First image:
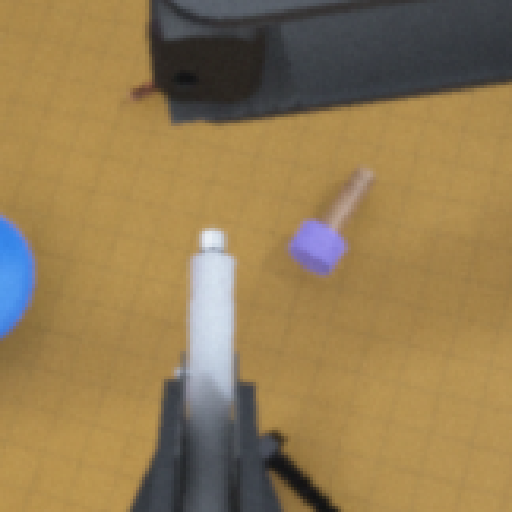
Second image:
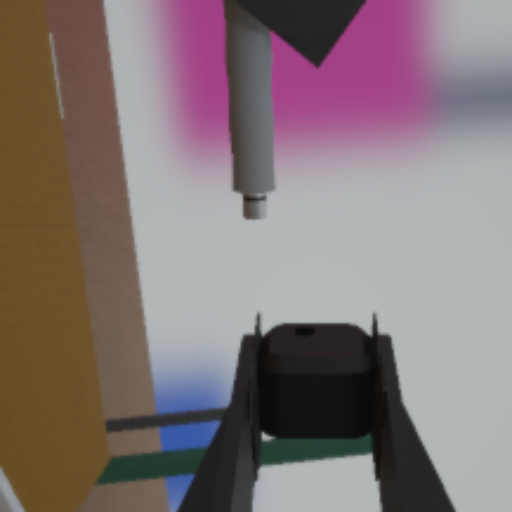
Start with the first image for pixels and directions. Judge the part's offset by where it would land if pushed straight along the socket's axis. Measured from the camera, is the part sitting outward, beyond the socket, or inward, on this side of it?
Outward
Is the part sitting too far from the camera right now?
Yes
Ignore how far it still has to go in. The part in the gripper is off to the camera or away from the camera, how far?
Away from the camera, 8.4 mm.
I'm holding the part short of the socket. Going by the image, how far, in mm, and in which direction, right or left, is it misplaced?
5.7 mm, right
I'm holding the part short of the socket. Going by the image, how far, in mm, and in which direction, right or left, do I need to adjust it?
5.7 mm, left
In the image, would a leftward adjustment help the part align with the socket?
Yes
